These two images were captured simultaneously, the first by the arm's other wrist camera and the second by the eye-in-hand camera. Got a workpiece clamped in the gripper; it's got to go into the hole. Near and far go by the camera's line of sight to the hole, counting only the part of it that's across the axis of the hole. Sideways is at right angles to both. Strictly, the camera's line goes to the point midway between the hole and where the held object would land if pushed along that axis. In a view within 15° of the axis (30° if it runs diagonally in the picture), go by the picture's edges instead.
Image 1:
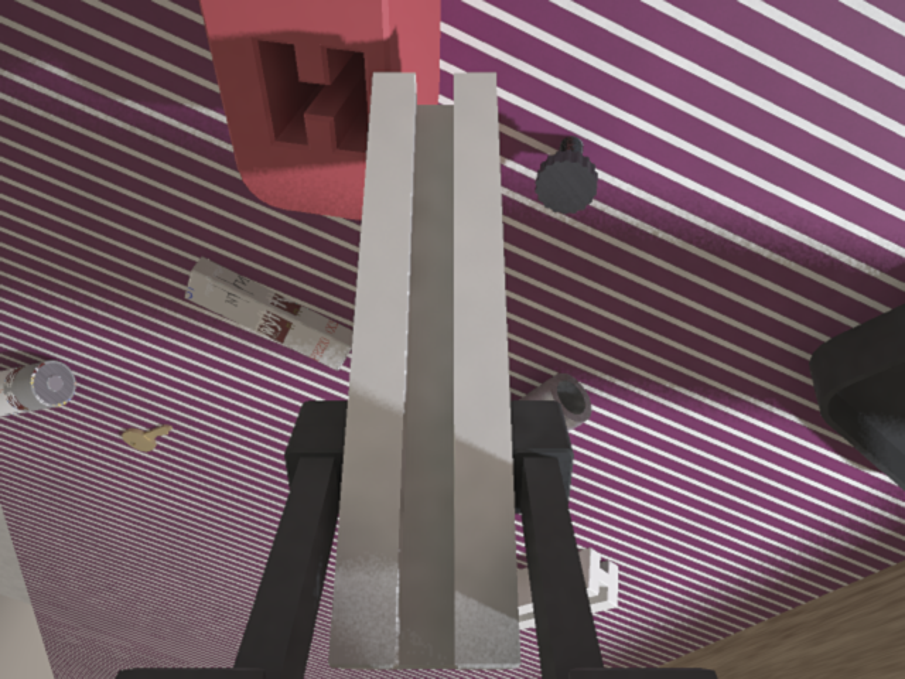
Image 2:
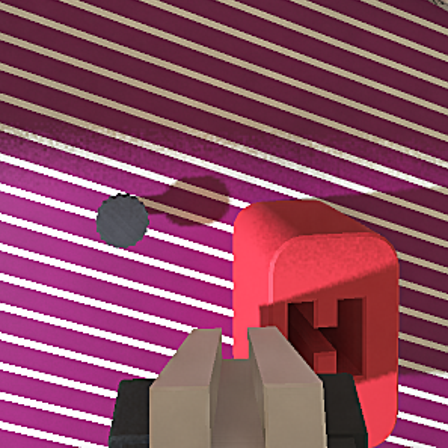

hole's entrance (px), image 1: (315, 101)
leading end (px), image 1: (436, 116)
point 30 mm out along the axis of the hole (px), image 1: (268, 163)
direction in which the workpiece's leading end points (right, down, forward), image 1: [0.00, -0.89, 0.45]
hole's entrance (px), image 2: (326, 340)
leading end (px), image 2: (235, 372)
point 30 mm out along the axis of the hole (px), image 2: (362, 382)
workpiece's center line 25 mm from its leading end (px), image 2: (236, 385)
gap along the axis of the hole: 8.0 mm
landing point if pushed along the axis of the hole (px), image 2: (230, 361)
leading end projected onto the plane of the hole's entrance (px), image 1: (443, 101)

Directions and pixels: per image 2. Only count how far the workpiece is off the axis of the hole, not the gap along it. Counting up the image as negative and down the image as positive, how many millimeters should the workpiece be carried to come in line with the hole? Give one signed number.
-4.1 mm

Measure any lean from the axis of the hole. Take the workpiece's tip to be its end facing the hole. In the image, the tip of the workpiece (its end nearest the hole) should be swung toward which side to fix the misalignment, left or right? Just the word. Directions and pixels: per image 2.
left

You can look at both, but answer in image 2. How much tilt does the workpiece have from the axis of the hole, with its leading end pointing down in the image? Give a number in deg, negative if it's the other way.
17

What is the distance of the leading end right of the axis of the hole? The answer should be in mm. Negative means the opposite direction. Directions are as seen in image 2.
-32.5
